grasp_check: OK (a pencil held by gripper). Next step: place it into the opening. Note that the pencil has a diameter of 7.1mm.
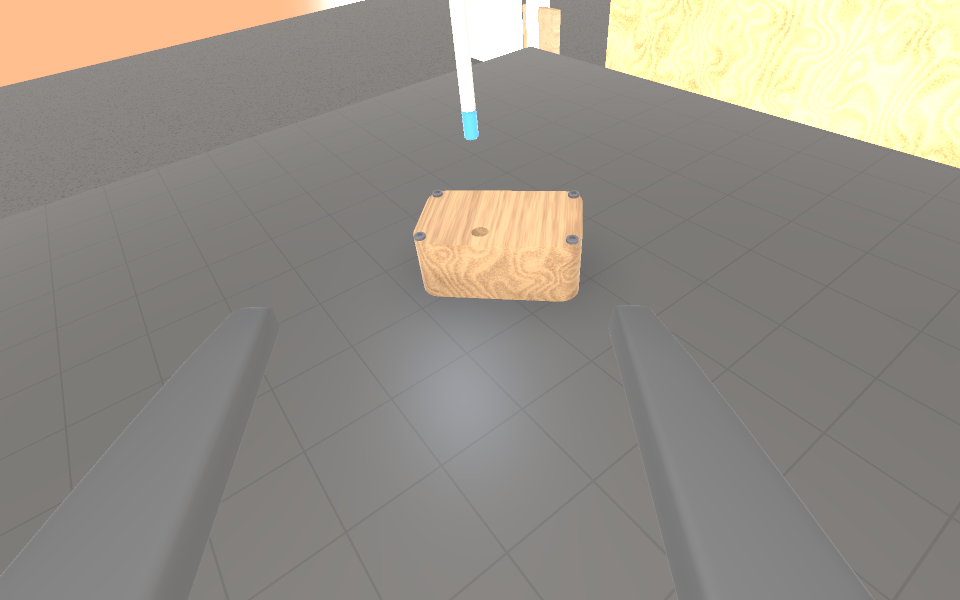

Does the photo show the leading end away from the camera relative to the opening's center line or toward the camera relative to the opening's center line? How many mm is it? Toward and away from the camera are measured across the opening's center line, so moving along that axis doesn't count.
2 mm toward
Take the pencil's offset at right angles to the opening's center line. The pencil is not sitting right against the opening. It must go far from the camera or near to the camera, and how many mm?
Far from the camera, by 2 mm.
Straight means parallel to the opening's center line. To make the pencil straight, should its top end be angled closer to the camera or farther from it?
It should be angled closer to the camera.
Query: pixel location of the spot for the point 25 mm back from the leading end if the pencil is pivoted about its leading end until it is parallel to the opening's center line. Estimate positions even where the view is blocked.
(466, 86)
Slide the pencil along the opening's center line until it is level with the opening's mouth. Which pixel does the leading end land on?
(481, 233)
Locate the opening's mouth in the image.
(479, 231)
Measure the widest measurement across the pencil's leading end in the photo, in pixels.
10
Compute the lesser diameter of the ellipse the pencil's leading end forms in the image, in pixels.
4
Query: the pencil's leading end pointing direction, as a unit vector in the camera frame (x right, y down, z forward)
[0.09, 0.77, 0.63]
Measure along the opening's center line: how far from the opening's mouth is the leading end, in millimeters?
57 mm
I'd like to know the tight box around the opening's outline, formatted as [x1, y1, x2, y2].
[471, 226, 488, 236]
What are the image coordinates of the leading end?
(471, 138)
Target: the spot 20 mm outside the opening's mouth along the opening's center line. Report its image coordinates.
(476, 201)
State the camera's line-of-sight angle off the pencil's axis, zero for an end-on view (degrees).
69
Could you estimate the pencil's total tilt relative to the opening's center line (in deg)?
4
